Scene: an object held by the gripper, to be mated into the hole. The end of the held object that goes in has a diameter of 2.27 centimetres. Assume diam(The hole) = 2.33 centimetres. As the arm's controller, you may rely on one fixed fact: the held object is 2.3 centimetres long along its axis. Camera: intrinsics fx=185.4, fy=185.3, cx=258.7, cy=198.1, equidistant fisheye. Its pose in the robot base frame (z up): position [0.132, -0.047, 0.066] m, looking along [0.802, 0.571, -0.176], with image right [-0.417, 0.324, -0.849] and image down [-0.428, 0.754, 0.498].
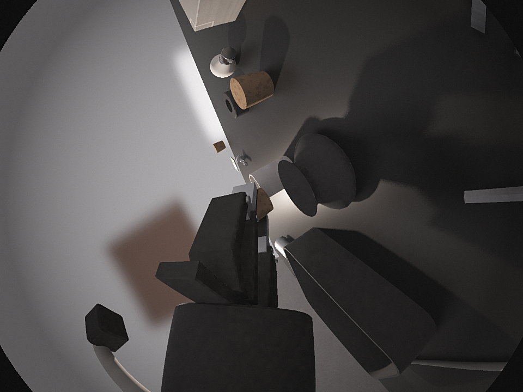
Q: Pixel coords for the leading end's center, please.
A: (266,198)

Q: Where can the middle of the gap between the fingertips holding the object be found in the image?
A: (252,203)

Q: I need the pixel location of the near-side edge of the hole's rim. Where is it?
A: (258,185)

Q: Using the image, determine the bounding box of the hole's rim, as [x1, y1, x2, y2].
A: [249, 175, 263, 199]

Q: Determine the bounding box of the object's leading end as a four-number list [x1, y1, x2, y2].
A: [259, 187, 273, 209]

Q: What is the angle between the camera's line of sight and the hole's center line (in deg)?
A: 79 degrees

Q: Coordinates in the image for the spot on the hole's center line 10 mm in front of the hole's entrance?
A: (246,193)

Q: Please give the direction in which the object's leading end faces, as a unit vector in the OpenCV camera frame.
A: [0.85, -0.50, 0.18]

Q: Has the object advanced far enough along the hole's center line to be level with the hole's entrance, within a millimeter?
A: yes

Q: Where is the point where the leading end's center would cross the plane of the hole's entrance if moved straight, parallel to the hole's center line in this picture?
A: (266,198)

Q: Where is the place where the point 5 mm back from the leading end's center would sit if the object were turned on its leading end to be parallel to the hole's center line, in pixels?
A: (261,201)

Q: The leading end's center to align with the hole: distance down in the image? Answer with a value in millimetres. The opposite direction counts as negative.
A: -11.9

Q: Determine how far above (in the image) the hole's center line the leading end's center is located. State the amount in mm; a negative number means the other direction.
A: -11.9

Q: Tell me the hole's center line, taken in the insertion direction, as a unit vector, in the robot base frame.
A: [0.00, 0.00, -1.00]

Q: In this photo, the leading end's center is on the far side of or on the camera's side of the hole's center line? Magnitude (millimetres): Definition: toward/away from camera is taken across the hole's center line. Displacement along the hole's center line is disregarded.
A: Can't tell exactly from this view: somewhere between 17.0 mm to the camera's side and 1.0 mm to the far side. A closer look or another angle would help.

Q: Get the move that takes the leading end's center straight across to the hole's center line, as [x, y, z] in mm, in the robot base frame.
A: [17.4, -2.5, 0.0]

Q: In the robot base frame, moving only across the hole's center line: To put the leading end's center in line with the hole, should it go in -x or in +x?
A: +x

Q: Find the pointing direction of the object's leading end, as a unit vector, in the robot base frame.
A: [0.00, 0.00, -1.00]
